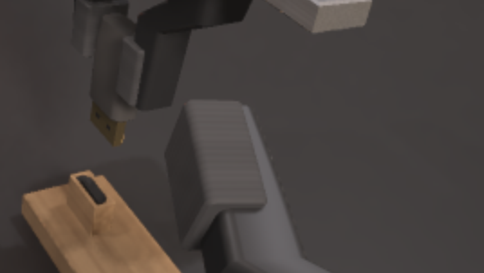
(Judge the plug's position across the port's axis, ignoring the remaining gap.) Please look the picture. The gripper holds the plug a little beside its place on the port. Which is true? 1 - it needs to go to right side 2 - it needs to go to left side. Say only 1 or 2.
2
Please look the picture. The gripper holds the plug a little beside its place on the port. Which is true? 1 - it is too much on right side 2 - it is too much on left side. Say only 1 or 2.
1
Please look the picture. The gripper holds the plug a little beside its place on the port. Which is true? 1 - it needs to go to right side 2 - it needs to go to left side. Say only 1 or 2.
2
